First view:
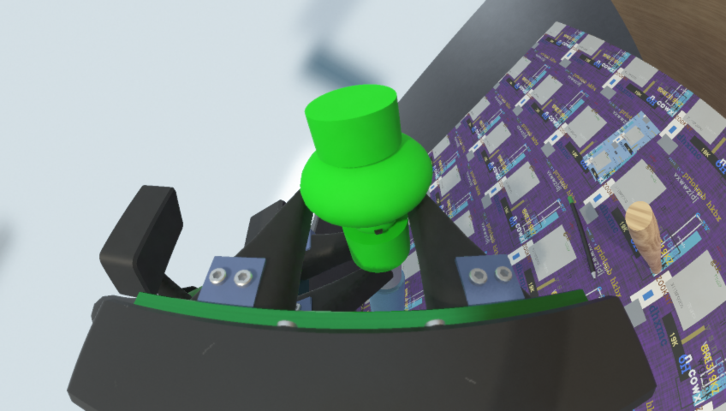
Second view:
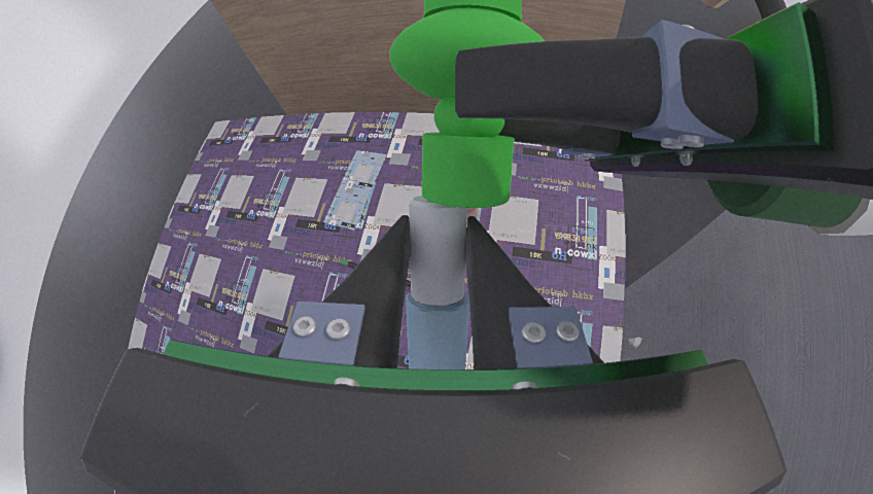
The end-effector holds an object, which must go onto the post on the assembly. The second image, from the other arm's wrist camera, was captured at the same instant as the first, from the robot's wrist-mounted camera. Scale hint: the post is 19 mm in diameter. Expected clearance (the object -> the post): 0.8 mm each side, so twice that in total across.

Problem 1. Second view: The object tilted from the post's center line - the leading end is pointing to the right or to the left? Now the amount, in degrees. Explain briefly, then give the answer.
Leading end at [465, 196]
50 mm back along its center line: [472, 39]
If it were straight, that would be at [466, 42]
The difference has a component of 4.6 px to the right
At about 3.26 px/mm, that's 4.6 / 3.26 = 1.4 mm
Its back end leans asin(1.4 / 50) = 2° that way, so its leading end points to the left
Answer: Left, 2 degrees
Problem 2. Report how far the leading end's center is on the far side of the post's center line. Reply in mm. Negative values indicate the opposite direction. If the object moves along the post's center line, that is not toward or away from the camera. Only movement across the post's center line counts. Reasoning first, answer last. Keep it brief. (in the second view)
The second view: leading end at [465, 196], post at [438, 198]
The first view: leading end at [380, 248], post at [382, 235]
Let g be the gap along the axis, d the offset away from the second view's camera, and s the offset to the right in the second view
s ≈ 8.9 mm
In the second view it looks 0.8 mm out along the axis: 0.98 g + 0.17 d - 0.01 s = 0.8
In the first view it looks -1.2 mm across the axis (right is positive): 1.0 d + 0.09 s = -1.2
Solving: g = 1.3 mm, d = -2.0 mm
Answer: -2.0
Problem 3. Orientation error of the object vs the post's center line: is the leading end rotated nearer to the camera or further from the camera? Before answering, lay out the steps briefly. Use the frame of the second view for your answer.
If it were straight, the object would be seen about 80° from end-on
It's seen about 76° from end-on
Its back end leans 80 - 76 = 4° nearer to the camera, so its leading end points further from the camera
Answer: Further
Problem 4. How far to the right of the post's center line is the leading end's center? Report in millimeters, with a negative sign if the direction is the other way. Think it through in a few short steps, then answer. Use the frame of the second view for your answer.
Leading end at [465, 196], post at [438, 198]
Gap along the axis ≈ 1.2 mm
Pushed straight on, it lands at [465, 199]
Its miss has a component of 27.4 px to the right
Scale that way ≈ 3.08 px/mm
Offset = 27.4 / 3.08 = 8.9 mm
Answer: 8.9
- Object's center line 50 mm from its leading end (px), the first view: [362, 158]
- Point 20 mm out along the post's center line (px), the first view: [379, 205]
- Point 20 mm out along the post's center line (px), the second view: [438, 137]
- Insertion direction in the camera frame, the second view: [0.00, 0.95, 0.31]
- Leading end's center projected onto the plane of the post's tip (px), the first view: [380, 249]
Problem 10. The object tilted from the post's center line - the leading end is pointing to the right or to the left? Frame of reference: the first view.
Right
